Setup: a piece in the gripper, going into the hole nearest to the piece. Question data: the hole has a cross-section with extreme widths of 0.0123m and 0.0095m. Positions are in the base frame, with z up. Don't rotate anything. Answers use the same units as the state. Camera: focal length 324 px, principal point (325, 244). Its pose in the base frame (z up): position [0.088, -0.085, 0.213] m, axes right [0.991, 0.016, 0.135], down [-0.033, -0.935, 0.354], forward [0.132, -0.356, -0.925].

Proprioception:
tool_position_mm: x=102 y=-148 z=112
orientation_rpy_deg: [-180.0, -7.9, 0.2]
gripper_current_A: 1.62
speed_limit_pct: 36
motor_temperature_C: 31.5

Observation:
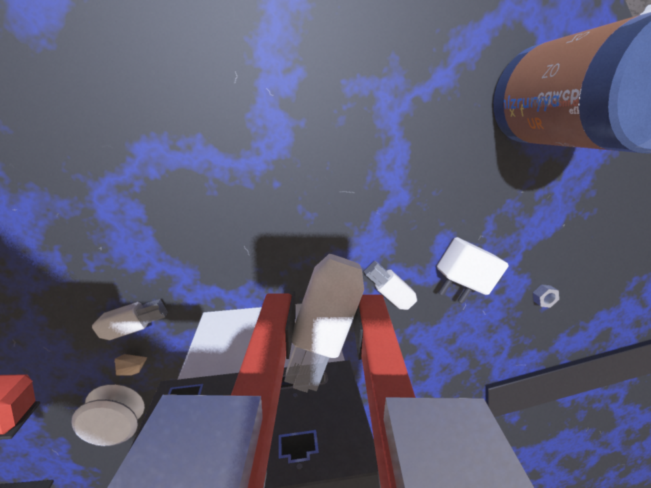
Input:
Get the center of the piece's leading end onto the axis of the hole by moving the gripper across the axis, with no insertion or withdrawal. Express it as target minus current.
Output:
x=-3 y=0 z=4
